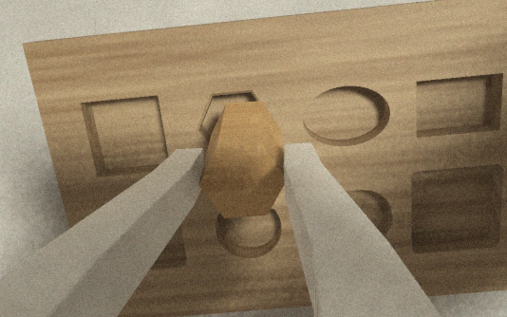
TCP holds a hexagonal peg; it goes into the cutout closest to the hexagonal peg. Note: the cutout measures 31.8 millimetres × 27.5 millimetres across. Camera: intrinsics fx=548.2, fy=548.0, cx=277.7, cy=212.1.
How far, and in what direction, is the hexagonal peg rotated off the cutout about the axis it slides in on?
2 degrees clockwise

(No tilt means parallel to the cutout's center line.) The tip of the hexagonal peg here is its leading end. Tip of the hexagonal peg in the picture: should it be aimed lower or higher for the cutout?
lower

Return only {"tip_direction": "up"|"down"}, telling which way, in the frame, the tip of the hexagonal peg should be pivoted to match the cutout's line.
{"tip_direction": "down"}

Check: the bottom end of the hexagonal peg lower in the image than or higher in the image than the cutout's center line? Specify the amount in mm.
1.8 mm higher

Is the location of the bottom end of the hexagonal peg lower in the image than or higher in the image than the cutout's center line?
higher

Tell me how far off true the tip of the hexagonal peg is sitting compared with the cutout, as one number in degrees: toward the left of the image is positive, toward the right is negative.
2°

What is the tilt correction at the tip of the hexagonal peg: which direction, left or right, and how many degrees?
Right, 2°

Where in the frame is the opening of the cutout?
[235, 127]

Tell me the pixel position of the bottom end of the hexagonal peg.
[246, 131]

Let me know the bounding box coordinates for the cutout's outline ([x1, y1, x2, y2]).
[199, 92, 271, 159]

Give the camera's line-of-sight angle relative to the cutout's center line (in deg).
13

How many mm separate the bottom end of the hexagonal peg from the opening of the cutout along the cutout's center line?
Can't tell exactly when looking along the axis: probably 7 to 31 mm. A side view would settle it.

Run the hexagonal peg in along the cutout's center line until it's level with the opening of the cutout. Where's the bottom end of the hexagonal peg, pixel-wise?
[248, 123]
